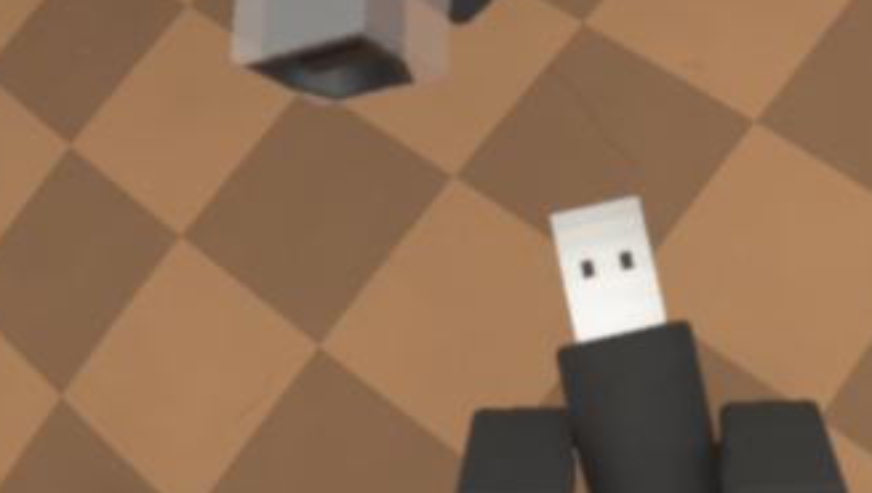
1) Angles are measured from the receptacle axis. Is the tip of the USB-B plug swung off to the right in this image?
No.
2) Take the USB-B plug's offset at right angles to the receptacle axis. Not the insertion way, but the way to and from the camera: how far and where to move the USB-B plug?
24 mm closer to the camera
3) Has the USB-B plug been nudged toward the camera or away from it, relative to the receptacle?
Away from it
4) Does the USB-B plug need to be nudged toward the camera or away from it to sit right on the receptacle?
Toward it
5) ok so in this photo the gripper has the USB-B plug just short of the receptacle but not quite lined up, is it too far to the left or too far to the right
too far to the right
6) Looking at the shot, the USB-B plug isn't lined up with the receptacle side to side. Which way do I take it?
Left
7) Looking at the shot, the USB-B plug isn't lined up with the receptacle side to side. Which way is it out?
Right
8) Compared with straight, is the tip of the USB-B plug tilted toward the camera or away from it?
The tip is tilted 8.2° toward the camera.
